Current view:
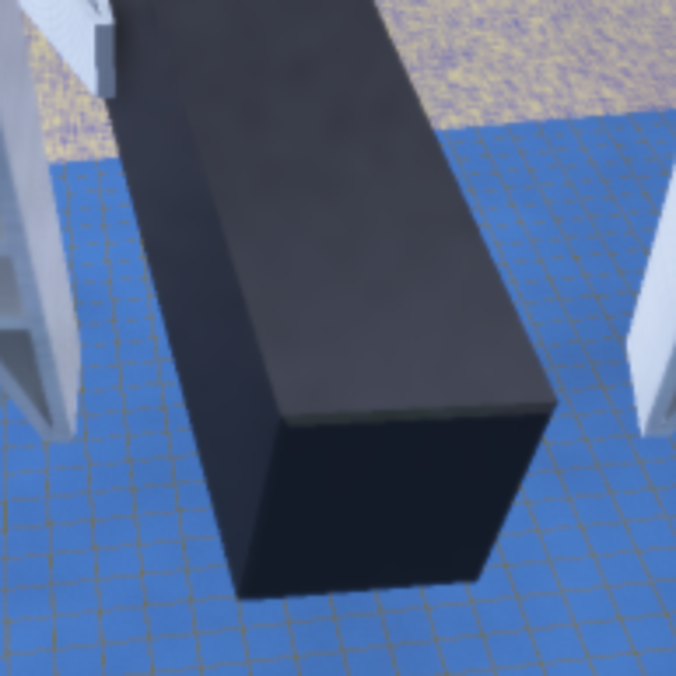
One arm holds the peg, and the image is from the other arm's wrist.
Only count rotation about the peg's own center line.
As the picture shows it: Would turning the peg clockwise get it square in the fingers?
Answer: No
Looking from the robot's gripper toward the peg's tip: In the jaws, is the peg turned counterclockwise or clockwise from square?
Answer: Counterclockwise
